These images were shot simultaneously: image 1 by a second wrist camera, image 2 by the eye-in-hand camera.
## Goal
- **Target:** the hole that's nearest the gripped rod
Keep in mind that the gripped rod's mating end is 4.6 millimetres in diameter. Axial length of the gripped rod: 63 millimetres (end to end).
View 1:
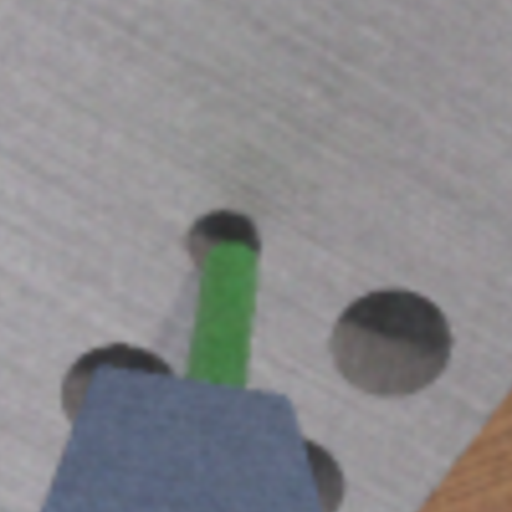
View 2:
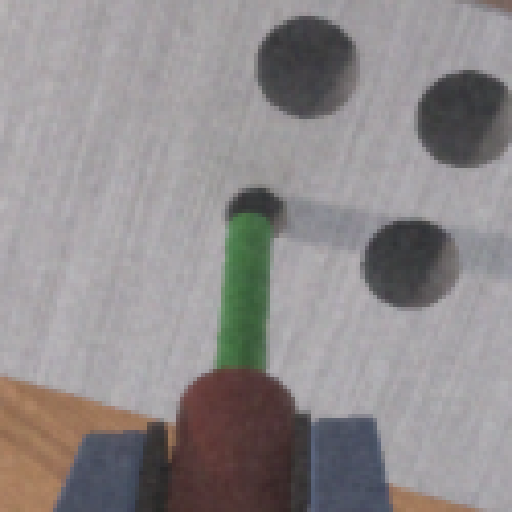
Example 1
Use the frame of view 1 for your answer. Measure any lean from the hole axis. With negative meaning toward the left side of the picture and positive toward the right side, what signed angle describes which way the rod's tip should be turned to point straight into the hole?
-3°

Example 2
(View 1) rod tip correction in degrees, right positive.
-3

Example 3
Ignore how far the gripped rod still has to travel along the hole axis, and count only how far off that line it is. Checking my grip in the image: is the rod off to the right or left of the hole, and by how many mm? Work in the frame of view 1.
Right, 0.6 mm

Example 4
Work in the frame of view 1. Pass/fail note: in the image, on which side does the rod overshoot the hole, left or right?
Right

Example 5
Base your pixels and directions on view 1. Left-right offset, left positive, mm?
-0.6 mm
